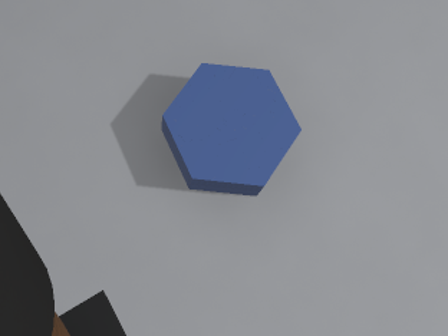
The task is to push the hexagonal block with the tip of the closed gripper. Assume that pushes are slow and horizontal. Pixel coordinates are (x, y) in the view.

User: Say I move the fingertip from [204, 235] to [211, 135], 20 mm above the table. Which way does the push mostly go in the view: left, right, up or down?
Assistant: up

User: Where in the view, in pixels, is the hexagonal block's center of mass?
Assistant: [229, 129]

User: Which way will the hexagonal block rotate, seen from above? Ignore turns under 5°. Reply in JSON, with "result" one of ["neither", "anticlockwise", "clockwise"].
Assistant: {"result": "clockwise"}
